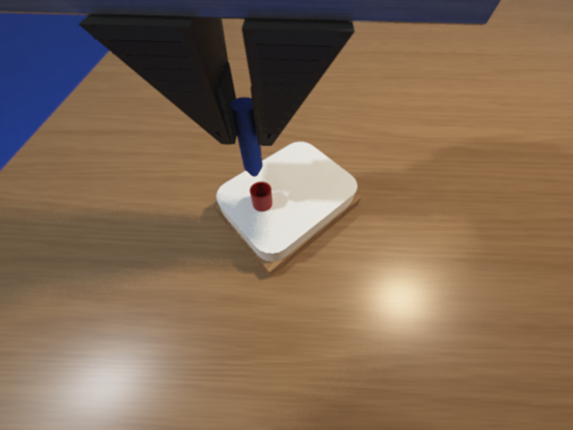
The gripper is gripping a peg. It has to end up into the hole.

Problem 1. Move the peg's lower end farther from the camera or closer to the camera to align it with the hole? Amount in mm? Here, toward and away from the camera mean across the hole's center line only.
0.5 mm closer

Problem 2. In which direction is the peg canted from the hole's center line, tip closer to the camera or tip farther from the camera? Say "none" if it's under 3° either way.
none

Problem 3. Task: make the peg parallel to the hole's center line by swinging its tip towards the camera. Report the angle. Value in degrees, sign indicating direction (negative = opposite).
-2

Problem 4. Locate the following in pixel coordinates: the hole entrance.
(260, 189)

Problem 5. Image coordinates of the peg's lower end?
(254, 173)

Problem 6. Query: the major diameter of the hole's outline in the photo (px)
18

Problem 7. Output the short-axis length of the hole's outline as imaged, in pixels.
14

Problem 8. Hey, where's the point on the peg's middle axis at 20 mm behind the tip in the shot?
(249, 143)

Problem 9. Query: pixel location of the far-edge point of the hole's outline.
(259, 183)

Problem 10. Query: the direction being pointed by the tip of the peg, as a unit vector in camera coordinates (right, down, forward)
[-0.01, 0.55, 0.84]

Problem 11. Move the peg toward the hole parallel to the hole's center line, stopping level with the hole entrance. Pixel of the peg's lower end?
(257, 189)
